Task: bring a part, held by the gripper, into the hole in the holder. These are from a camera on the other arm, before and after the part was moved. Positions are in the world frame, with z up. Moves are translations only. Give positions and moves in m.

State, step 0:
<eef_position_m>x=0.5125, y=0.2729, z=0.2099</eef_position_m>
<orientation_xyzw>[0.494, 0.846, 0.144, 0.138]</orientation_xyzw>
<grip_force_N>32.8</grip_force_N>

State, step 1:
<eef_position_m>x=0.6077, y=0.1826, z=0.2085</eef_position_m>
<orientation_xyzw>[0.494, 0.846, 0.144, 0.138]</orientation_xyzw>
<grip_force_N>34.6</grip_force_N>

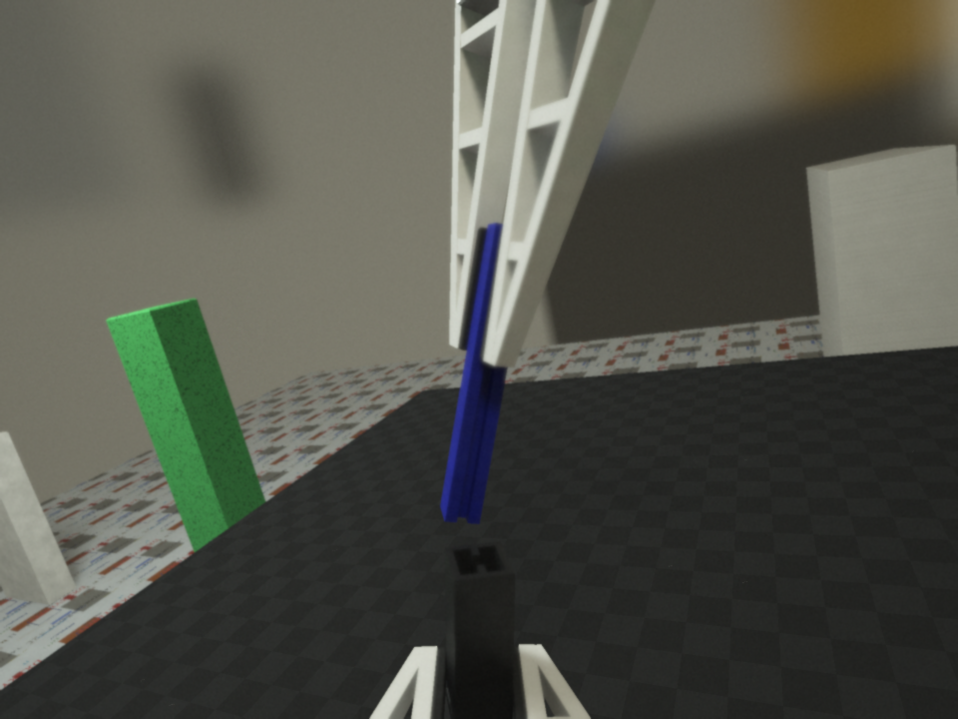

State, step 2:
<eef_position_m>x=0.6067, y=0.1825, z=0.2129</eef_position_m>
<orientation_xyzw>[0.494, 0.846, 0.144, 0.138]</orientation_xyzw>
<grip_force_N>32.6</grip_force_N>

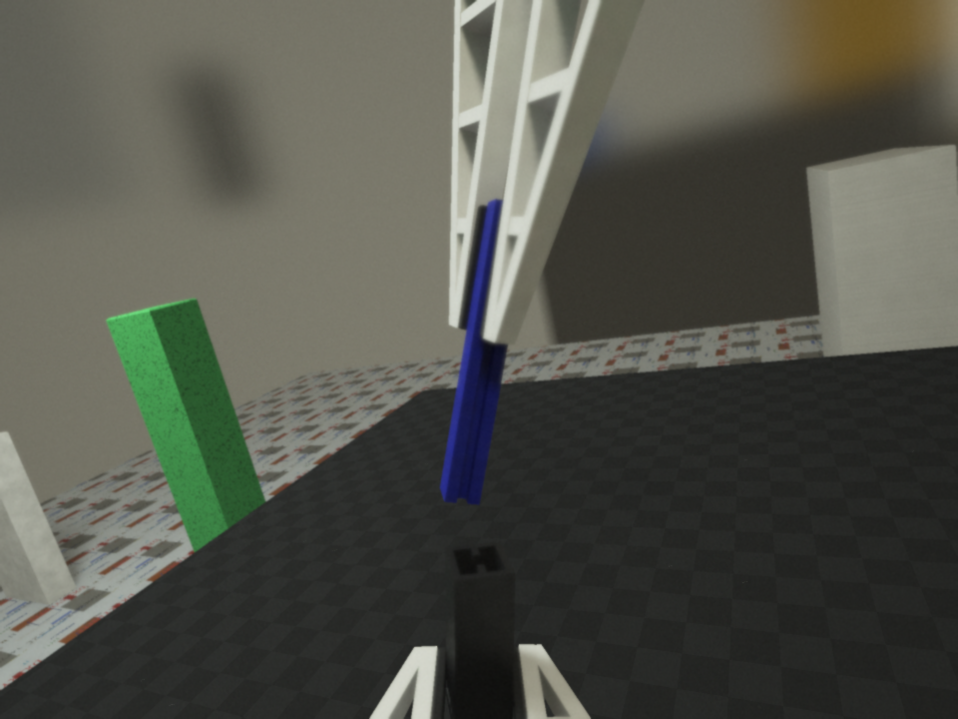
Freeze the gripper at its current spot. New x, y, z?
x=0.6067, y=0.1825, z=0.2129
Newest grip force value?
32.6 N
